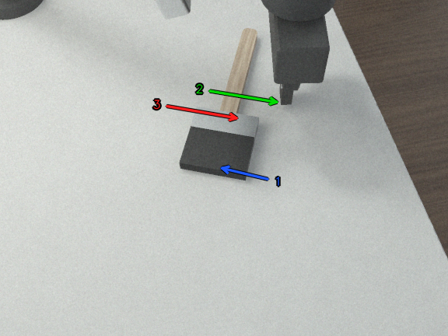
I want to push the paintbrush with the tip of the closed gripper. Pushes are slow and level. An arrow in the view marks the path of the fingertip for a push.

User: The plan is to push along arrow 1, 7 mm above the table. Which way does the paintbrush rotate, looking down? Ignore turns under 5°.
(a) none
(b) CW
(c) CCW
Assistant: b
